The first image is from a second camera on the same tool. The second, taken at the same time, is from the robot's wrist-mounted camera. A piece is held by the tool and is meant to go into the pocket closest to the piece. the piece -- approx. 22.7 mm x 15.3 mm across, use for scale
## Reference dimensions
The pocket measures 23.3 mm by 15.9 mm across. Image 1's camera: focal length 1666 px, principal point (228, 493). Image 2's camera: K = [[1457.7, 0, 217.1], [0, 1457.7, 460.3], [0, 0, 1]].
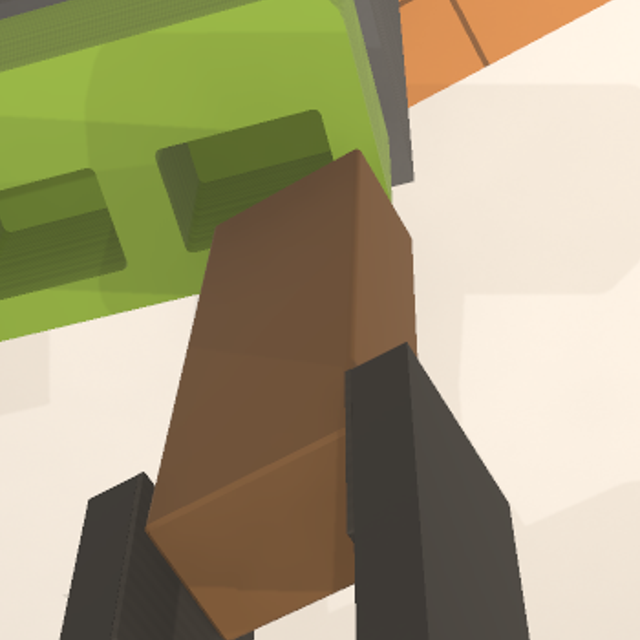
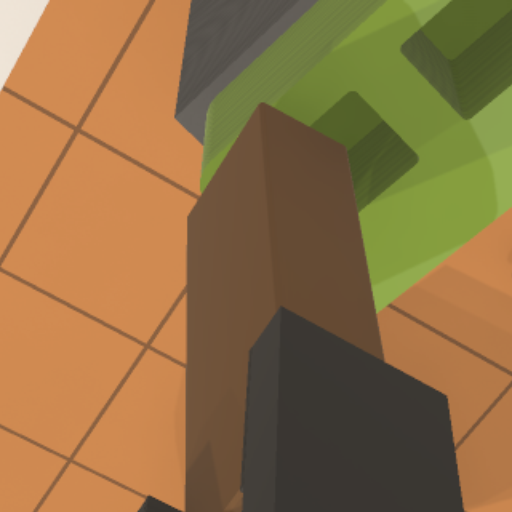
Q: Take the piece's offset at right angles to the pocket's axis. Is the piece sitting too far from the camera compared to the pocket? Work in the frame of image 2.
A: No

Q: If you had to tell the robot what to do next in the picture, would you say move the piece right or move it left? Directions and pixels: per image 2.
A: I'd say move it right.

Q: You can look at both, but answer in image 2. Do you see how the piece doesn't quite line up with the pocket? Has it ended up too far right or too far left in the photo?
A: It's ended up too far left.

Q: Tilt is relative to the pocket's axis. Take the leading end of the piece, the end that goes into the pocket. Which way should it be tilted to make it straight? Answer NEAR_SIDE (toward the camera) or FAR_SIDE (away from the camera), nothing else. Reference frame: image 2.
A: FAR_SIDE

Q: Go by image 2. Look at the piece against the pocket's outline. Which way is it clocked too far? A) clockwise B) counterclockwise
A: B

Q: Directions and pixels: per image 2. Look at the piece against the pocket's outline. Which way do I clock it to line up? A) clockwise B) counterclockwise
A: A

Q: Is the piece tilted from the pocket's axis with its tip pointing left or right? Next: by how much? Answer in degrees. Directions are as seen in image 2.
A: Left, 2°

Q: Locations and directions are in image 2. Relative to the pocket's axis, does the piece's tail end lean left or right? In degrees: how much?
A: Right, 2°
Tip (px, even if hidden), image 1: (313, 233)
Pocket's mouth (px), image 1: (251, 182)
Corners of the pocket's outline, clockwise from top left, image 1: (152, 150), (319, 107), (348, 214), (187, 254)
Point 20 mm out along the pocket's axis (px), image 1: (244, 245)
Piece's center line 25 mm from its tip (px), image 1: (306, 308)
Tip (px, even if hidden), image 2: (265, 183)
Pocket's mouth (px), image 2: (330, 173)
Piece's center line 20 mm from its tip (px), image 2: (270, 250)
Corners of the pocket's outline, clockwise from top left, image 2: (240, 187), (352, 87), (422, 159), (310, 253)
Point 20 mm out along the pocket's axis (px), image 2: (334, 233)
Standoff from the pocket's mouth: 5 mm
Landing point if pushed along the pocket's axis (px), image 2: (265, 170)
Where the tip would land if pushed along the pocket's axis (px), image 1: (313, 219)
